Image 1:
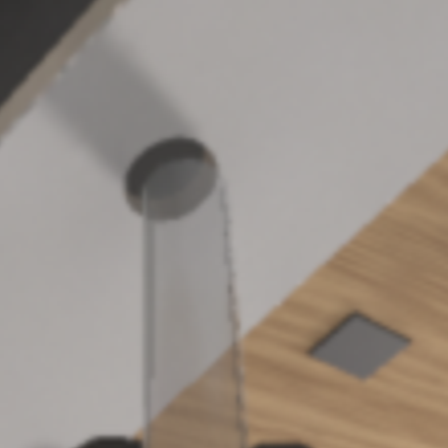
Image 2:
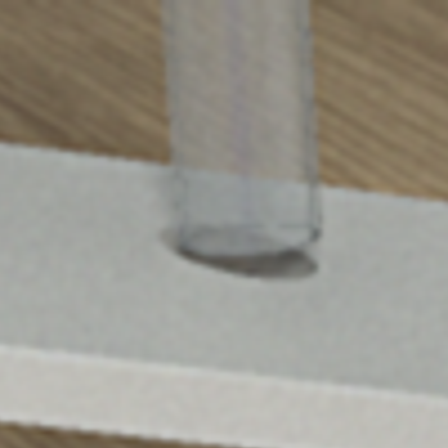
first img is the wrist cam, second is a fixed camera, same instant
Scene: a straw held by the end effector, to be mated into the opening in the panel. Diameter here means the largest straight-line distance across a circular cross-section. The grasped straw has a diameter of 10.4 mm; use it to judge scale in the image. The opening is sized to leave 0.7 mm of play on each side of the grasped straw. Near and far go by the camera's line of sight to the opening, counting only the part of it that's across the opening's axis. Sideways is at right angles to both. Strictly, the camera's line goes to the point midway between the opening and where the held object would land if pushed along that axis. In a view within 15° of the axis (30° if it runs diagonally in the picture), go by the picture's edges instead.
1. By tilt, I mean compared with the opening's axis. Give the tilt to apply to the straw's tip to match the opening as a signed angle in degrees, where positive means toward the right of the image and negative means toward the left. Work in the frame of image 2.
-16°
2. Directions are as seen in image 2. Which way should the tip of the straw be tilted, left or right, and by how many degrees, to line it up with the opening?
Left, 16 degrees
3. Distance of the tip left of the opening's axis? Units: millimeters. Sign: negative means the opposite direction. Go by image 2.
-1
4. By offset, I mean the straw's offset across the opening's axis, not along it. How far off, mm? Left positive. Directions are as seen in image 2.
-1 mm
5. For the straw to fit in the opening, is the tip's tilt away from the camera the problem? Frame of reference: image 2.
No
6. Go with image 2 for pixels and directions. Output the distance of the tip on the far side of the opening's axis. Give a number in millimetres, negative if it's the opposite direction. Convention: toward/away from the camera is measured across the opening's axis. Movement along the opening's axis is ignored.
-2
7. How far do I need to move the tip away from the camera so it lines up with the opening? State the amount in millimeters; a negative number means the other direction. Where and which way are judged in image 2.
2
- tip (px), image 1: [186, 194]
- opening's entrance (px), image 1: [171, 180]
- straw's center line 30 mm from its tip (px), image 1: [193, 379]
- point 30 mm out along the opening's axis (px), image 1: [254, 339]
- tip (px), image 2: [250, 239]
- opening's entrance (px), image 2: [238, 251]
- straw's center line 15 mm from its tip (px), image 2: [236, 25]
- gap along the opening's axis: 2 mm
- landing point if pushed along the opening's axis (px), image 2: [246, 260]
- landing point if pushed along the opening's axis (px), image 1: [182, 187]
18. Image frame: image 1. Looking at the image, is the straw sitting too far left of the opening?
No
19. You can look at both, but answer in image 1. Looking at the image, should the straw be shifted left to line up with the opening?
Yes
